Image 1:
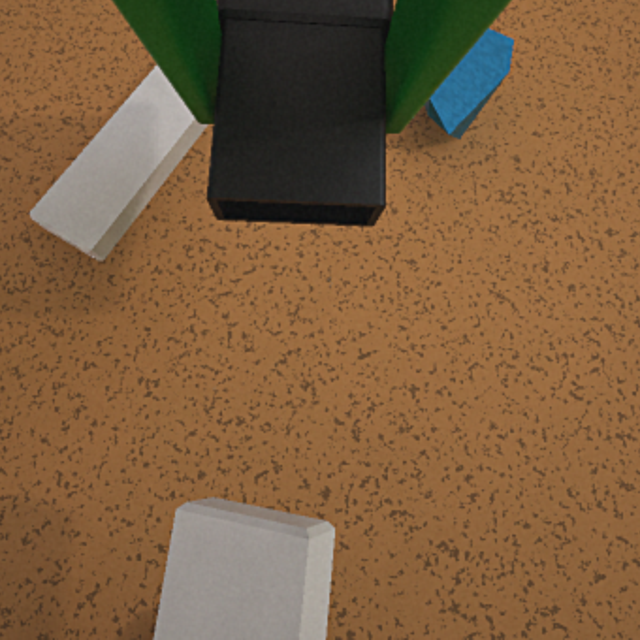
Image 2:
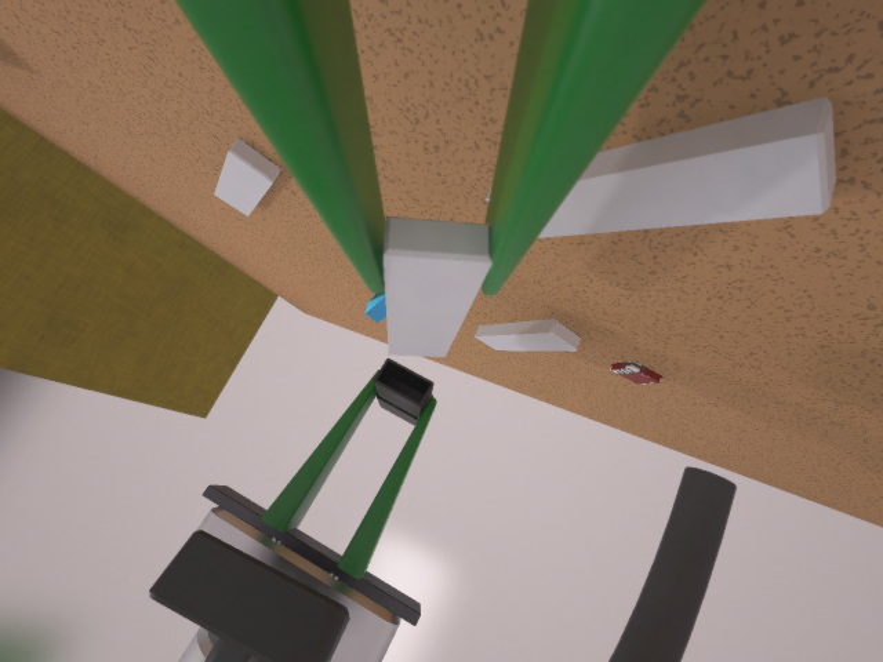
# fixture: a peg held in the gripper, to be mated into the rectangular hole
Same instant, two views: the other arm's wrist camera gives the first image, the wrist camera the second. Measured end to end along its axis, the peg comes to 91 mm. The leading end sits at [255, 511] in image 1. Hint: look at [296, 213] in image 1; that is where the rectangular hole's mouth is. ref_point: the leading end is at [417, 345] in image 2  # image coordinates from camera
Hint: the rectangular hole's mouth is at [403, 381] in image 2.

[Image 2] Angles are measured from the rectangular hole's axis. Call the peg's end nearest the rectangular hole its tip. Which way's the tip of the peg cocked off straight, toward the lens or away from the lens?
Away
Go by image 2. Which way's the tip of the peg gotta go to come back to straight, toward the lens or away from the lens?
Toward
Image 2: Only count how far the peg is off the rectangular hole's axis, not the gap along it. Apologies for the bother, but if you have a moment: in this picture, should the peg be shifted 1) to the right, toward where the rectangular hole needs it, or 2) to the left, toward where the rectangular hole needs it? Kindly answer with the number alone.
2
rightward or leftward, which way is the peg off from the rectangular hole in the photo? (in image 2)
rightward
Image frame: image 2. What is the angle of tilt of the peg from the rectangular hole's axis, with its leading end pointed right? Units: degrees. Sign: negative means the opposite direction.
-2
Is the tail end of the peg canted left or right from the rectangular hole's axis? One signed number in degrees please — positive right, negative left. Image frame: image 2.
+2
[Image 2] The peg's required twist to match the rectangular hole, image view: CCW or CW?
CW
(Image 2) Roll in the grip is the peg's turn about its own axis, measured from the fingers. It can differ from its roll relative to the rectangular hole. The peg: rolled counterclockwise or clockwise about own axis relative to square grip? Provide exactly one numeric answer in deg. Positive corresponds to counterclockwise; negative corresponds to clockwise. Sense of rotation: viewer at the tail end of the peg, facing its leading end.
0
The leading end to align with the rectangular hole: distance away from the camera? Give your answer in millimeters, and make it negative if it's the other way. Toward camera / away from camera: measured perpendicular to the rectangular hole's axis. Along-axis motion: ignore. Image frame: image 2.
-3
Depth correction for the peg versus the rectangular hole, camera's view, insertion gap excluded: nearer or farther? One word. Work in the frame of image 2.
nearer
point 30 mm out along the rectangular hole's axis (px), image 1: [288, 393]
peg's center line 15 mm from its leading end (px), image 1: [241, 623]
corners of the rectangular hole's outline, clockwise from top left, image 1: [216, 200], [376, 207], [366, 224], [224, 218]
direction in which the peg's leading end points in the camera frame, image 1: [0.10, -0.93, 0.34]
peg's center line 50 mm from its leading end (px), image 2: [425, 304]
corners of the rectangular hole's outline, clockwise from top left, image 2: [388, 360], [430, 383], [419, 403], [376, 379]
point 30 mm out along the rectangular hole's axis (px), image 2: [402, 365]
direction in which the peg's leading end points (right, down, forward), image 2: [-0.12, 0.28, 0.95]
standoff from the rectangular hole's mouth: 48 mm
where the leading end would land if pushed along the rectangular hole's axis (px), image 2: [416, 376]
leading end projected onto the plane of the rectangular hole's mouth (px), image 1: [272, 220]
